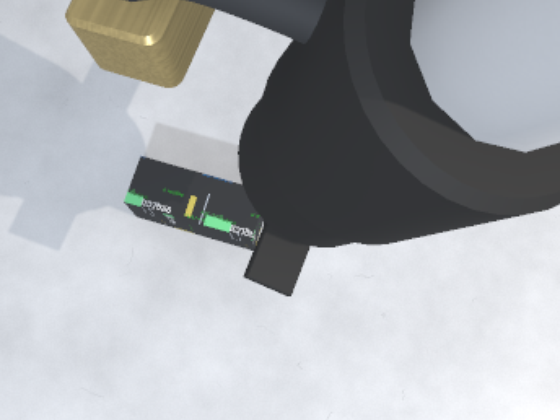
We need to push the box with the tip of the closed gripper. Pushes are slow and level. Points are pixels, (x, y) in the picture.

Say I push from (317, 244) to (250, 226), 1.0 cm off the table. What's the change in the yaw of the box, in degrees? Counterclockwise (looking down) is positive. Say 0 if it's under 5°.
0
